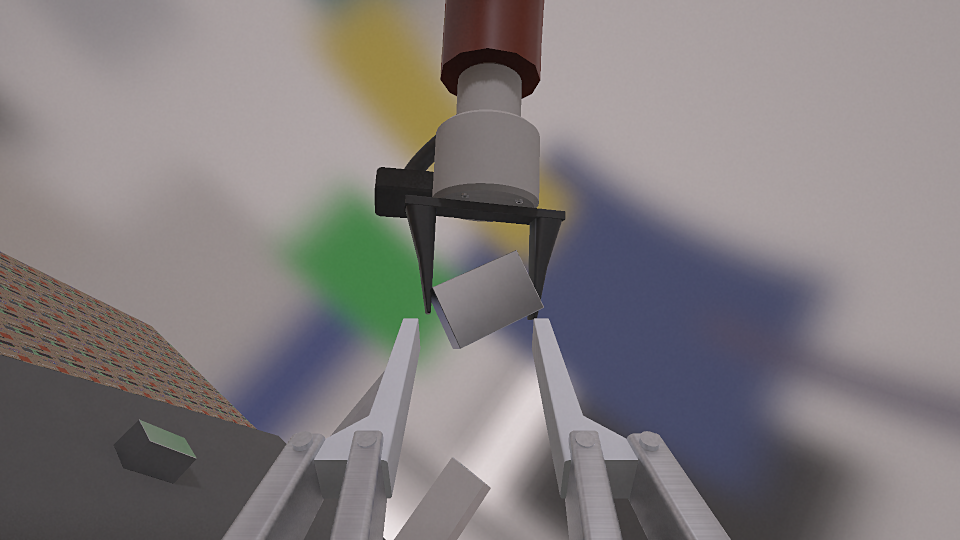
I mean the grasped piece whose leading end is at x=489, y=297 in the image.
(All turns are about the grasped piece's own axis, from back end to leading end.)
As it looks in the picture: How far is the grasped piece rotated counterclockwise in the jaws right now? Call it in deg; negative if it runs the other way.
27.9

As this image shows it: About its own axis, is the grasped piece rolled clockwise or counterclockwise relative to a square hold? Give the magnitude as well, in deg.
27.9° counterclockwise

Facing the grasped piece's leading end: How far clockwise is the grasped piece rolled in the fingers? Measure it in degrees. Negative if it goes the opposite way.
-27.9
